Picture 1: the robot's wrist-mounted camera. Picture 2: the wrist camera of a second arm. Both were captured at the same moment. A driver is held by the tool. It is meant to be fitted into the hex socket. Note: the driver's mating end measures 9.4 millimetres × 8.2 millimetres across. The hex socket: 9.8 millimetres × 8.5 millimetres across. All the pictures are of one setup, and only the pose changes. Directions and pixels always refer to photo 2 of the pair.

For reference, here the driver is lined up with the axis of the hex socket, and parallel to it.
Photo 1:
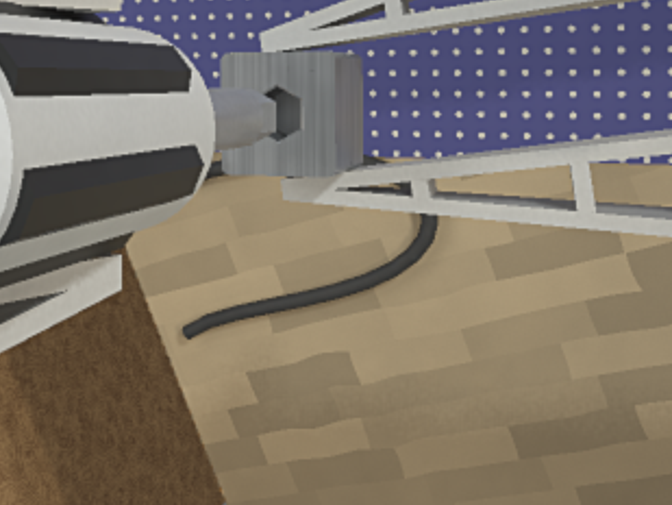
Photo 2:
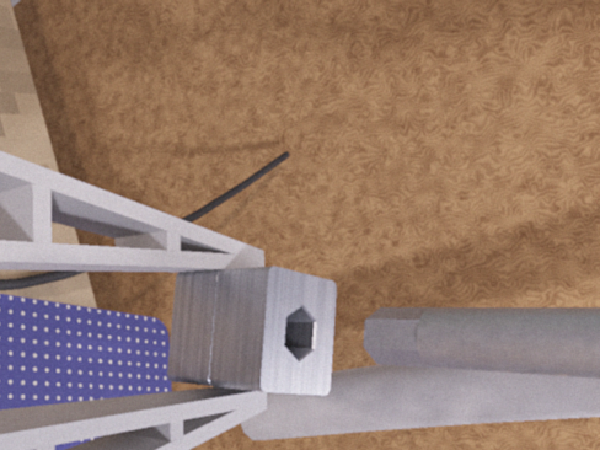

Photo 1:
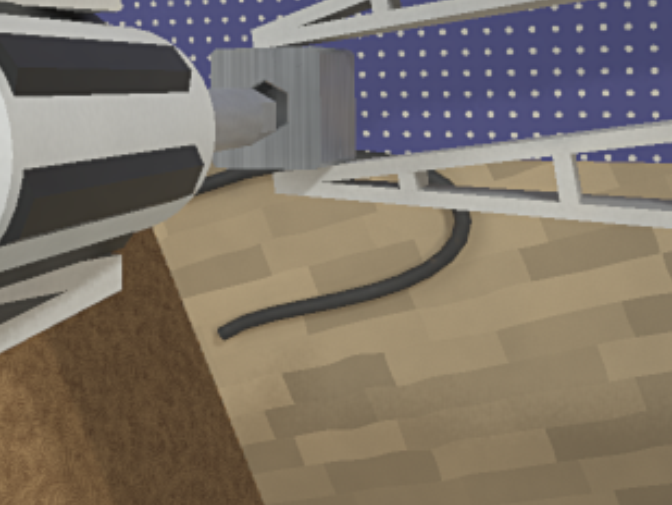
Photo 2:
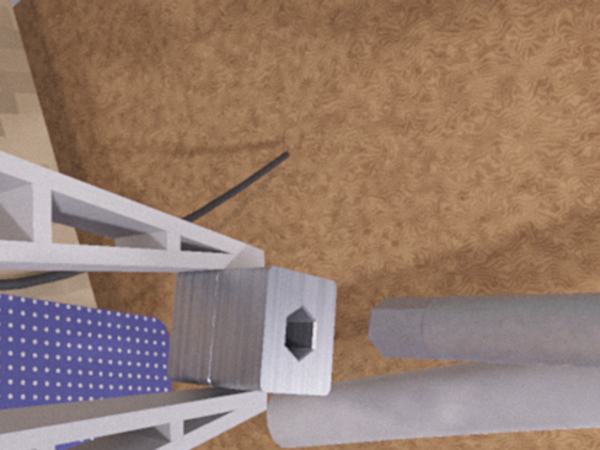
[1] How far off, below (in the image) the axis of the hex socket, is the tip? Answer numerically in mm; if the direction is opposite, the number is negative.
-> -1.4

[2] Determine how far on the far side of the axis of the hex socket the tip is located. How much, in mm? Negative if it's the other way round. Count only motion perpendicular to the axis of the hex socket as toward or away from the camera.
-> -4.3
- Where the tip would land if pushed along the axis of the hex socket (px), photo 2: (286, 325)
